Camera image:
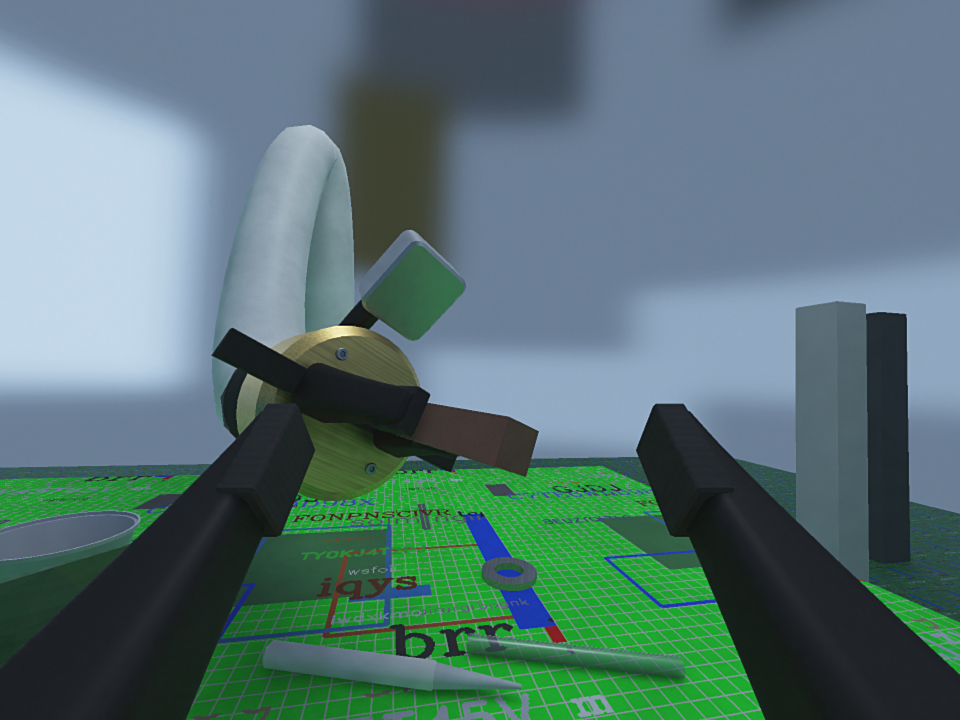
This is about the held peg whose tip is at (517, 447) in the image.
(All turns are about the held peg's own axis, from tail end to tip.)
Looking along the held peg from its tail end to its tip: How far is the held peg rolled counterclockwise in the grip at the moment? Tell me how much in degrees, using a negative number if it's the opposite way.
-7
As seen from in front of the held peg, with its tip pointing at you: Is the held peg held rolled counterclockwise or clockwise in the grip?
counterclockwise
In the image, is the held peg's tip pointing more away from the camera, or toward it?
toward
